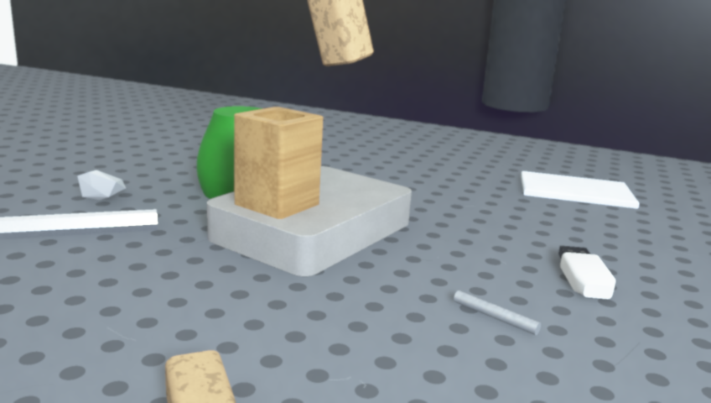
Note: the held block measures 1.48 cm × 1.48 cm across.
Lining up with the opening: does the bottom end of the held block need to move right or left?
Left
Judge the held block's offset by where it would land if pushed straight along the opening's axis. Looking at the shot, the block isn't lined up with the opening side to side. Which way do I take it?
Left
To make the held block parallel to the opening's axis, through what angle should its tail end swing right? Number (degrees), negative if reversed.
17
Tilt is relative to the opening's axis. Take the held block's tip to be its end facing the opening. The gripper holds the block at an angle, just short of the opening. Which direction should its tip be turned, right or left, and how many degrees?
Left, 17 degrees
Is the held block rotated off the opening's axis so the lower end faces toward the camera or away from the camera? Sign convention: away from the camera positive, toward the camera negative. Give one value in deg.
0
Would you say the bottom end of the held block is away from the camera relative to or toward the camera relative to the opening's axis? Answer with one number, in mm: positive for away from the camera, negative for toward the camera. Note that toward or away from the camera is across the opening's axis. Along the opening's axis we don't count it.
-36.1
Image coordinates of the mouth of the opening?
(279, 115)
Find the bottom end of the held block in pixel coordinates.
(348, 60)
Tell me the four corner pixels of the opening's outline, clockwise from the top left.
(248, 114), (277, 109), (309, 115), (281, 121)
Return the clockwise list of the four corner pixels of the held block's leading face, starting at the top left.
(323, 66), (345, 57), (373, 53), (352, 62)
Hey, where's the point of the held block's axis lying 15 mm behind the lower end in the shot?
(338, 17)
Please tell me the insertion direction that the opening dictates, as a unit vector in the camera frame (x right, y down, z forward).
[-0.06, 0.94, 0.32]
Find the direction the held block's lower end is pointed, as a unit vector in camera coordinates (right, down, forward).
[0.23, 0.92, 0.33]
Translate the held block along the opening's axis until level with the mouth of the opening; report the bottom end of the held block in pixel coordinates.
(344, 137)
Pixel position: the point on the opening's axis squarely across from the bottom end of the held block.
(280, 46)
